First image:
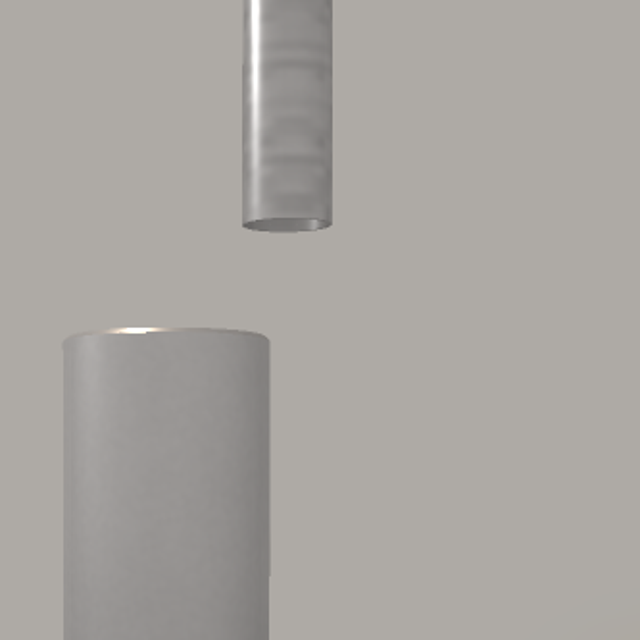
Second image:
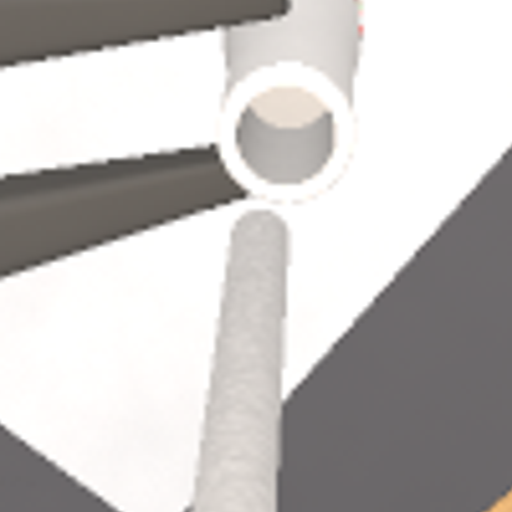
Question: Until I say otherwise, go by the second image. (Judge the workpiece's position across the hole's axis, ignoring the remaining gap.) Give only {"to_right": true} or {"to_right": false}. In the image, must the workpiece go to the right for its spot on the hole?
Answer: {"to_right": true}
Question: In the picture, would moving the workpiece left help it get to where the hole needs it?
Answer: No
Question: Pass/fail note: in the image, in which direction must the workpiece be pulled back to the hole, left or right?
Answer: Right
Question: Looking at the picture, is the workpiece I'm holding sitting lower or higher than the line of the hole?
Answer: lower
